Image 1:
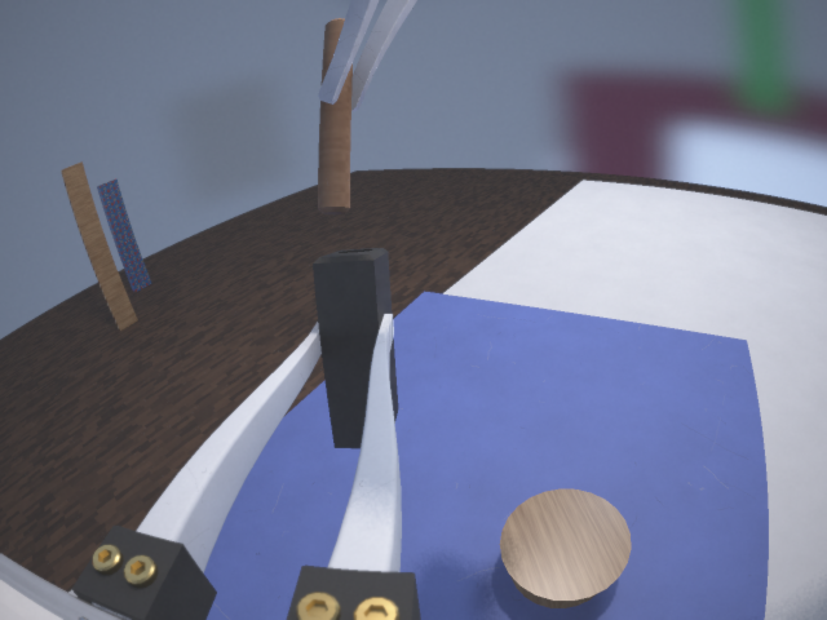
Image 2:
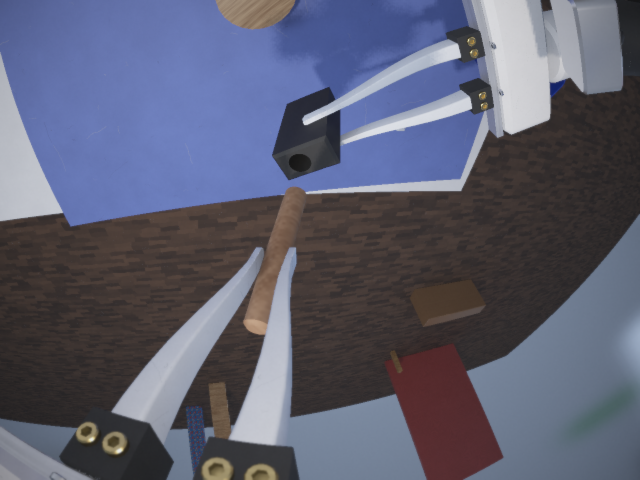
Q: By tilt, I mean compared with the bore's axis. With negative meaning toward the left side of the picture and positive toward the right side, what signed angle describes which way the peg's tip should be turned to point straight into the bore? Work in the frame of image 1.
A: +4°
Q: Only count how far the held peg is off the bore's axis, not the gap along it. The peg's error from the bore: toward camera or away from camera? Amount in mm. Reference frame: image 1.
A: Away from camera, 7 mm.
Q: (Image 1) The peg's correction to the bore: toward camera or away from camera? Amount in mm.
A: Toward camera, 7 mm.
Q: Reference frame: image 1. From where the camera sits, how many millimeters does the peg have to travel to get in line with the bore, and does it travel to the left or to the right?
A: 7 mm, to the right
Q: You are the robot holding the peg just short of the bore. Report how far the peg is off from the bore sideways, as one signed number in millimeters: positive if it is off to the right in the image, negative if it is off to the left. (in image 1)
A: -7 mm
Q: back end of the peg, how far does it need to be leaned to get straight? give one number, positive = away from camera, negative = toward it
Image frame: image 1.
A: -5°
